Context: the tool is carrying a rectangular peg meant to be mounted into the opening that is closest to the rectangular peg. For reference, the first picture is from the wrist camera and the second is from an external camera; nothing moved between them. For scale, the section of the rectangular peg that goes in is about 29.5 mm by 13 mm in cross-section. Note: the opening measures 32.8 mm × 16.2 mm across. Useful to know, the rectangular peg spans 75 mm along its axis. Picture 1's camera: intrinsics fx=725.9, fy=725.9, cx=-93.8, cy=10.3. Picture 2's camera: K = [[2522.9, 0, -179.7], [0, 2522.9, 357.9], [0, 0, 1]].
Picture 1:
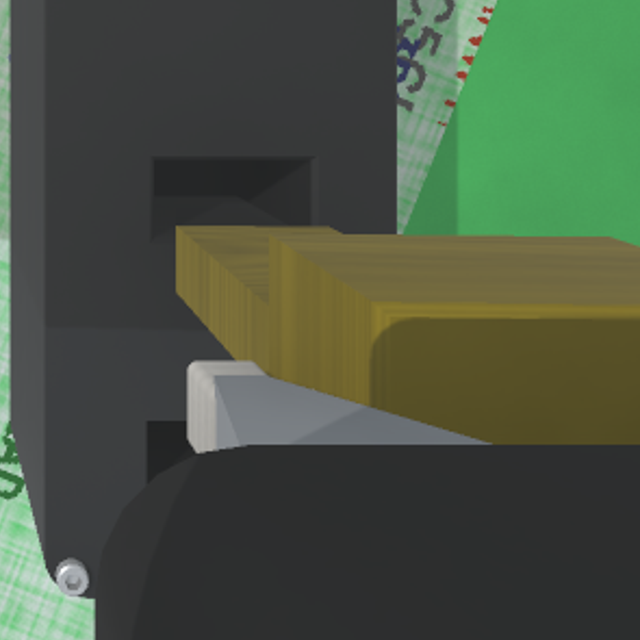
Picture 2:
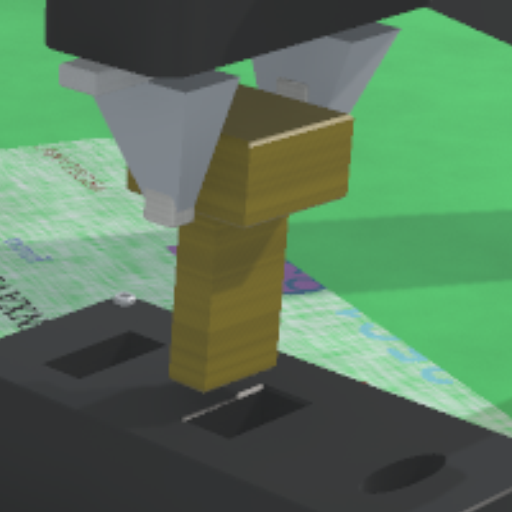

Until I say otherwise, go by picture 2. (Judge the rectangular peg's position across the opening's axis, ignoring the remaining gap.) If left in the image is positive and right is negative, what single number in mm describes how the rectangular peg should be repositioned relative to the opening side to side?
-6.9 mm
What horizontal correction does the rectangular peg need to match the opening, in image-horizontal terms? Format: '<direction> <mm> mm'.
right 6.9 mm
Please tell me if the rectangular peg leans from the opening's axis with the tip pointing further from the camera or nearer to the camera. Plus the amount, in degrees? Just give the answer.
nearer, 1°
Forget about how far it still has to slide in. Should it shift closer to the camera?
Yes
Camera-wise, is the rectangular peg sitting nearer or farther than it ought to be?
farther
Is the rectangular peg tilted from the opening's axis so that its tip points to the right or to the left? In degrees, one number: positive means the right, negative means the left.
-1
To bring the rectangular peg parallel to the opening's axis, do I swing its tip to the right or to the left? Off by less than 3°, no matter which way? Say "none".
none
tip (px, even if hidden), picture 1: (249, 257)
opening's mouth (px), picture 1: (234, 200)
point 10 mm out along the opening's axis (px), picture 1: (257, 213)
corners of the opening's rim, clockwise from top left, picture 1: (155, 160), (313, 160), (313, 239), (155, 239)
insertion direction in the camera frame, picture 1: [0.00, 0.00, 1.00]
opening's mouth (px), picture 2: (246, 410)
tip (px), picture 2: (222, 375)
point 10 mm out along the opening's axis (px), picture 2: (248, 377)
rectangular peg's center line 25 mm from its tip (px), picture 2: (228, 289)
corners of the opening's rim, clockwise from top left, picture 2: (183, 418), (263, 385), (308, 403), (228, 436)
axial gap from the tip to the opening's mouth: 7.4 mm
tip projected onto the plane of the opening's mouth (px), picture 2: (221, 400)
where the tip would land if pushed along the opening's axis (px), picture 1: (232, 245)
